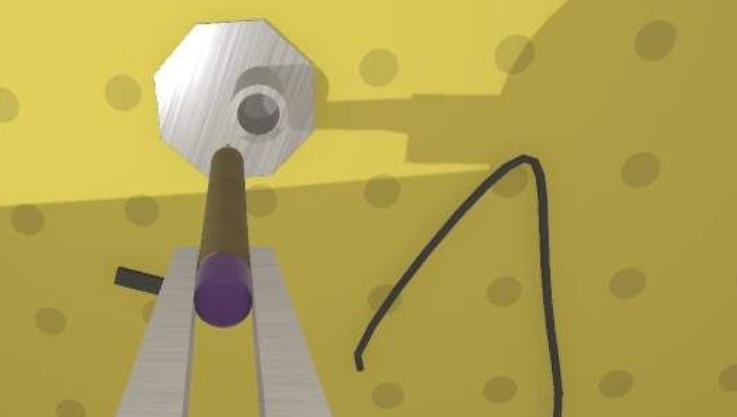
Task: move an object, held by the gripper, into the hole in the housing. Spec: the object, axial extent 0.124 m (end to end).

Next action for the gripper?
Tilt the object's back end 3° left, pivoting on its leading end. Move the object 11.0 mm right and 11.0 mm up in the image. Then slide it straight in.
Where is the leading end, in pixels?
(228, 145)
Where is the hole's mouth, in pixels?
(258, 114)
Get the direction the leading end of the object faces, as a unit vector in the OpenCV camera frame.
[0.01, -0.31, 0.95]
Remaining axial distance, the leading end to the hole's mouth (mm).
Hard to tell when looking along the axis: probably 0 to 15 mm. A look from the side would settle it.
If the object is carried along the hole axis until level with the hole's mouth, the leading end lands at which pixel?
(228, 142)
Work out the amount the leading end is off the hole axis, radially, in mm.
15.6 mm
